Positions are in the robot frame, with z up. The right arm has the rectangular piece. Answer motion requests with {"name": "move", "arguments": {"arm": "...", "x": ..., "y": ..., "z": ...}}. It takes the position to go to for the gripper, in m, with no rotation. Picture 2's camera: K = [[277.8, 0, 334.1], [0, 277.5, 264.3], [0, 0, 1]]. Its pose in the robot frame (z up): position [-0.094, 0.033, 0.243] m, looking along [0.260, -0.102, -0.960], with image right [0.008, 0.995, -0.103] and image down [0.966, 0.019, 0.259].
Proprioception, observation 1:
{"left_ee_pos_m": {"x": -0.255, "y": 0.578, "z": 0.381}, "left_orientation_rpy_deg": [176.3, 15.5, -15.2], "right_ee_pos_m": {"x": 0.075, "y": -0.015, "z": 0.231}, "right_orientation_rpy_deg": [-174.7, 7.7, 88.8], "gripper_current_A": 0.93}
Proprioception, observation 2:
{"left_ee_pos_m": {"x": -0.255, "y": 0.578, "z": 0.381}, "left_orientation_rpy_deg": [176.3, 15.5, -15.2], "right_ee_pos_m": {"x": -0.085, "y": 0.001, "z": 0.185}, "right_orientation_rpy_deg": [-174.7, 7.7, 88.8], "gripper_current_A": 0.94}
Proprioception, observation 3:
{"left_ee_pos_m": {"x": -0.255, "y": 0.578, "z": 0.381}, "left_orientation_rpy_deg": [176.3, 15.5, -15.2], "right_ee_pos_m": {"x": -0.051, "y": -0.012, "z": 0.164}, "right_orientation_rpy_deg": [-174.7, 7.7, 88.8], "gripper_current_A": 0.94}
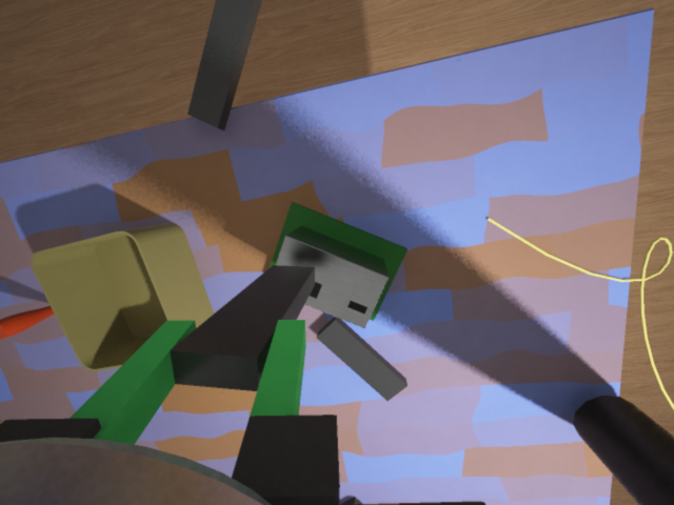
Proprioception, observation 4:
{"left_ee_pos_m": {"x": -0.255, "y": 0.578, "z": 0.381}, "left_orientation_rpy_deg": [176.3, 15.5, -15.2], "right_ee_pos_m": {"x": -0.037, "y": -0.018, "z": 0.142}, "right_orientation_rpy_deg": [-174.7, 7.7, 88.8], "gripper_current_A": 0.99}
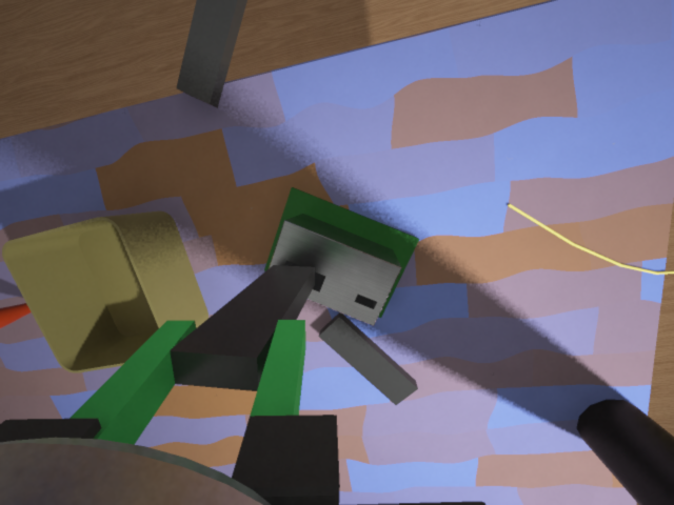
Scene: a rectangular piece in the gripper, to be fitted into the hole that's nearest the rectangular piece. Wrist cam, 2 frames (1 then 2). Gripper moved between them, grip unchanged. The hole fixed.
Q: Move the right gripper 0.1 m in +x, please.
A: {"name": "move", "arguments": {"arm": "right", "x": 0.063, "y": -0.018, "z": 0.142}}
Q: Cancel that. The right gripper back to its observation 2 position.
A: {"name": "move", "arguments": {"arm": "right", "x": -0.085, "y": 0.001, "z": 0.185}}
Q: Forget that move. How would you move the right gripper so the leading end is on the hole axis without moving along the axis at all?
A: {"name": "move", "arguments": {"arm": "right", "x": -0.035, "y": -0.012, "z": 0.142}}
